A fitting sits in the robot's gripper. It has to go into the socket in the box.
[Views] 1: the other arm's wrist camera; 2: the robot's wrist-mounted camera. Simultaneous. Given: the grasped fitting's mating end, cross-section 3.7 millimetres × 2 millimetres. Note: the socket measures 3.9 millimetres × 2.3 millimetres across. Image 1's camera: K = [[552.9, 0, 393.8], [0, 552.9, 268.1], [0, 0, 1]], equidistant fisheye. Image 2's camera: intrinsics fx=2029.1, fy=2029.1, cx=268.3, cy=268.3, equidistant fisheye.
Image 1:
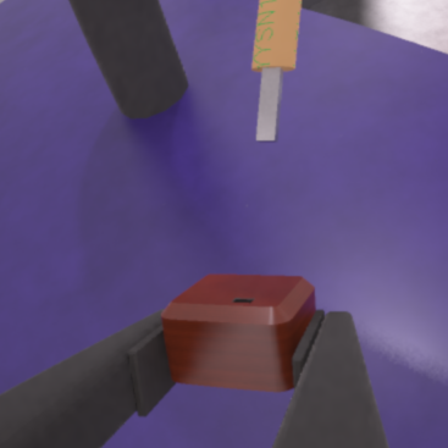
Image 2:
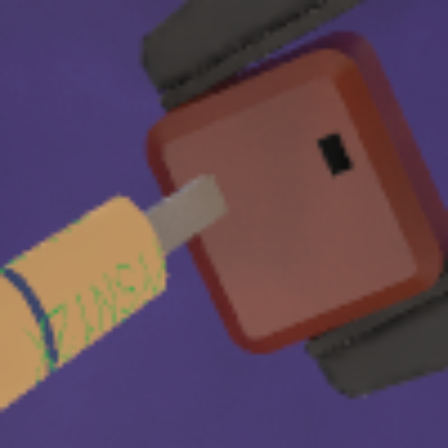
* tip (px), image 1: [267, 141]
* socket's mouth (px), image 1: [242, 300]
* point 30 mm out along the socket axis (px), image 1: [231, 145]
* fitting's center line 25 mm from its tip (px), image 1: [278, 20]
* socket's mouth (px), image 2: [335, 154]
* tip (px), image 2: [211, 195]
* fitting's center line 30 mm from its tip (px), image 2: [48, 305]
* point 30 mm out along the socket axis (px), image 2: [291, 221]
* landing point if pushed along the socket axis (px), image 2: [266, 131]
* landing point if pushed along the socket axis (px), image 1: [275, 292]
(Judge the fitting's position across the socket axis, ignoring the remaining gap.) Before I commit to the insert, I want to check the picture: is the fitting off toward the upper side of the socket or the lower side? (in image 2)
It's off toward the upper side in the picture.
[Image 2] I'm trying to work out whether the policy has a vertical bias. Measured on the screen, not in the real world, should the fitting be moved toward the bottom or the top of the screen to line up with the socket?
Bottom
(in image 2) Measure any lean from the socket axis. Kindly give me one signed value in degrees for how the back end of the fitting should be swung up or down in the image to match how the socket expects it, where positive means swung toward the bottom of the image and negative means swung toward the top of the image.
-5°
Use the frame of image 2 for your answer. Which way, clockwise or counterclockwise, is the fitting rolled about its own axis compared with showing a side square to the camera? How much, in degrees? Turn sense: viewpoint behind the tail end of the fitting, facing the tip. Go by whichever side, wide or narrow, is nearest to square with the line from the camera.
Can't tell exactly from this view: somewhere between 24 degrees clockwise and 7 degrees counterclockwise. A closer look or another angle would help.
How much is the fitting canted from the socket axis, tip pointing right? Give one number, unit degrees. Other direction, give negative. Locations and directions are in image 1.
-7
